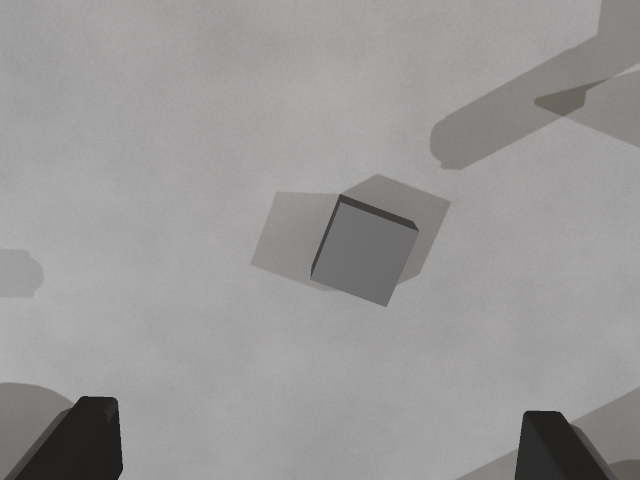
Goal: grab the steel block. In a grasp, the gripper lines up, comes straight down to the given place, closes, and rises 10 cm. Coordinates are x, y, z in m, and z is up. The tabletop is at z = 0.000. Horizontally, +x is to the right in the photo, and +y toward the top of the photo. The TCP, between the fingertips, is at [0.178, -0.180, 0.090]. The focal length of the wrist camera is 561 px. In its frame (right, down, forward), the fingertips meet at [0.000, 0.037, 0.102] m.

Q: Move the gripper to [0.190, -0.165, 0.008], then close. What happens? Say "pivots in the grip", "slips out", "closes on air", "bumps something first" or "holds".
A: holds

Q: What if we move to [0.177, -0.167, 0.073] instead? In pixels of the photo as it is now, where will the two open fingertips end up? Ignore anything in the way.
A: [139, 332] and [492, 343]

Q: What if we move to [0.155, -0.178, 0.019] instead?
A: [129, 288] and [367, 295]
